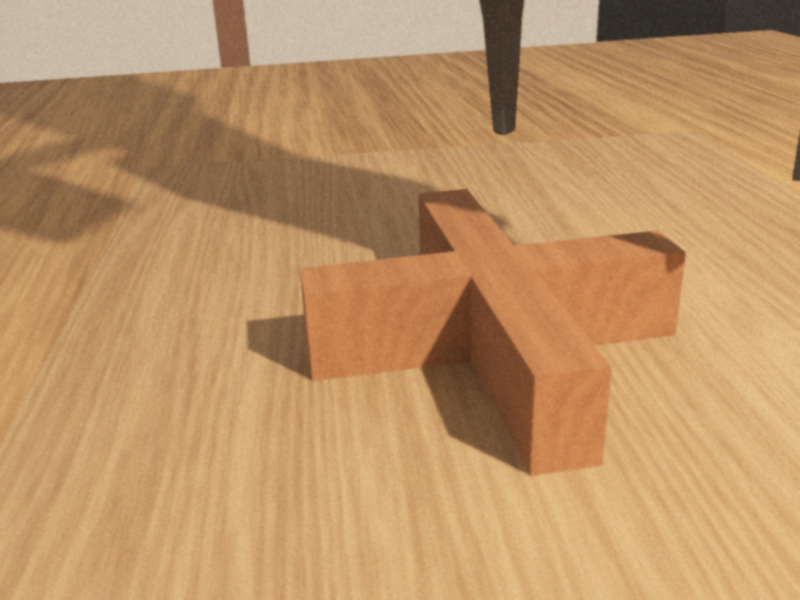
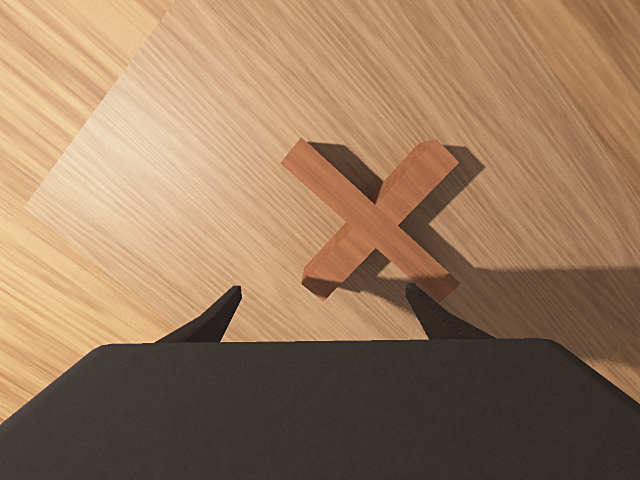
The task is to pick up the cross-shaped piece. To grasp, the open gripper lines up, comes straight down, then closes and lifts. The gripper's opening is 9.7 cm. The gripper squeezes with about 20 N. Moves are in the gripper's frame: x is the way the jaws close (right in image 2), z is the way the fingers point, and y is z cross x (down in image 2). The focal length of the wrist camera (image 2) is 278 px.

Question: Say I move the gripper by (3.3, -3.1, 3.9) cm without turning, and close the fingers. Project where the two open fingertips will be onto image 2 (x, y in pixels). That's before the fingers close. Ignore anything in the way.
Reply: (300, 226) and (440, 223)

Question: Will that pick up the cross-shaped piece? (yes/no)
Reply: yes

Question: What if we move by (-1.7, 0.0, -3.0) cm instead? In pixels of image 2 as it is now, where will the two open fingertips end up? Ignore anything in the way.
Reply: (190, 319) and (389, 317)

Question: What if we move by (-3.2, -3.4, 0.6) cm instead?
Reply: (183, 234) and (350, 231)

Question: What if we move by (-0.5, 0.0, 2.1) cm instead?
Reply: (242, 277) and (388, 275)

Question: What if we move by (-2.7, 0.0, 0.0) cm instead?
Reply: (195, 292) and (359, 290)
